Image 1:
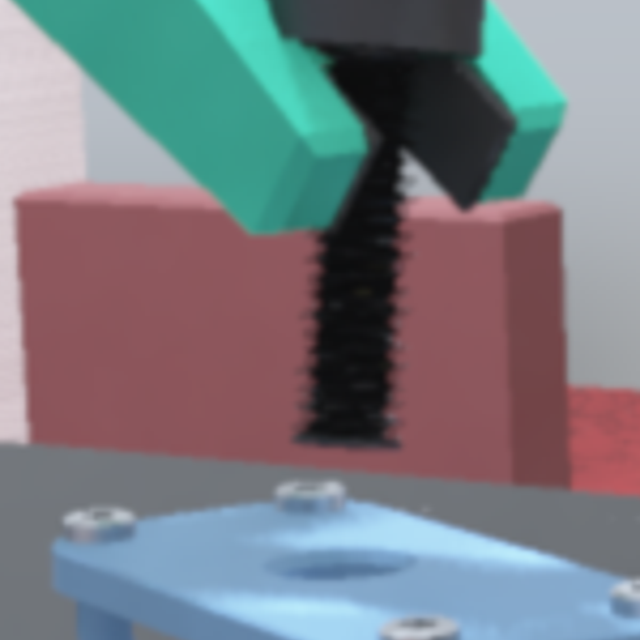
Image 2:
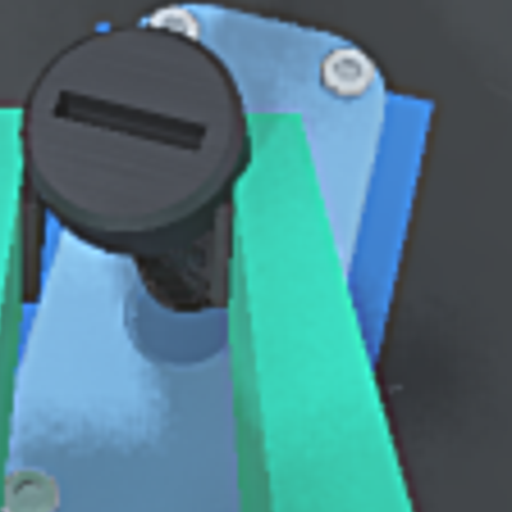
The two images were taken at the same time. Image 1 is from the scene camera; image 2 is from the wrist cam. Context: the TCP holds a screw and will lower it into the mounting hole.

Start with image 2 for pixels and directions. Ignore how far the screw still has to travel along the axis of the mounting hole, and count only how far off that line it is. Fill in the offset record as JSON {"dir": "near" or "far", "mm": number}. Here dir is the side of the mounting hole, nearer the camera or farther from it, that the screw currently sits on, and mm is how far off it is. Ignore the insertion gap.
{"dir": "far", "mm": 1.5}
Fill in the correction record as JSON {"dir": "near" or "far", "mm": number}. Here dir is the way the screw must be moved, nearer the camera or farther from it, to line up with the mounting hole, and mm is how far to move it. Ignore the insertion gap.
{"dir": "near", "mm": 1.5}
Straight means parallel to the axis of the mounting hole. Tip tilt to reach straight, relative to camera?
2° toward the camera.
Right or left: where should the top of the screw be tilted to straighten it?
right
